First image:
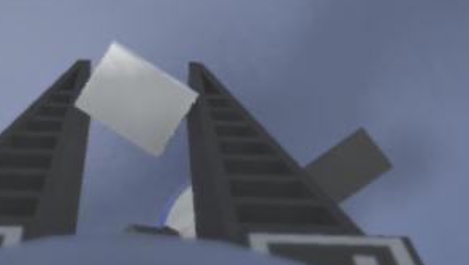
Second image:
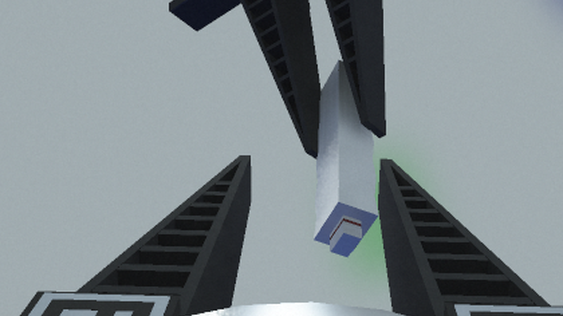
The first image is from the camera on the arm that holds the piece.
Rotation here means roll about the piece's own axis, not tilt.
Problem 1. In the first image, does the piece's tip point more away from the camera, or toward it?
Away
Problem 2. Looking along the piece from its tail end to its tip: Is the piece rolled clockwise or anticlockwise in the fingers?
Clockwise
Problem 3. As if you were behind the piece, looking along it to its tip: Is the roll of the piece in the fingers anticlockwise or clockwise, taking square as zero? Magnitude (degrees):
31° clockwise
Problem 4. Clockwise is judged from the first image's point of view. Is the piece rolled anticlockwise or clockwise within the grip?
Clockwise
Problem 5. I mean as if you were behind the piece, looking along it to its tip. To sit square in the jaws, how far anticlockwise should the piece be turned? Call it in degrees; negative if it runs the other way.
31
